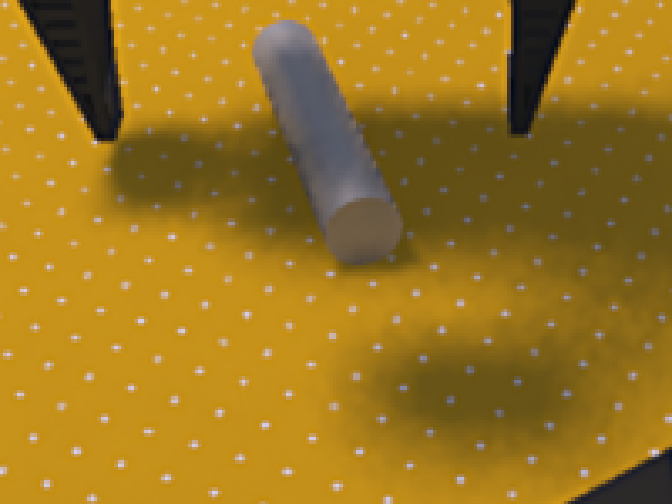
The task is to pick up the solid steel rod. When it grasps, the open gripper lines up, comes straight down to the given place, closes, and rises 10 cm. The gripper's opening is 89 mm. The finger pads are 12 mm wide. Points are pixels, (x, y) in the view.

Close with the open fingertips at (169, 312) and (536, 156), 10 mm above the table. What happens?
It slips out as the fingers close.
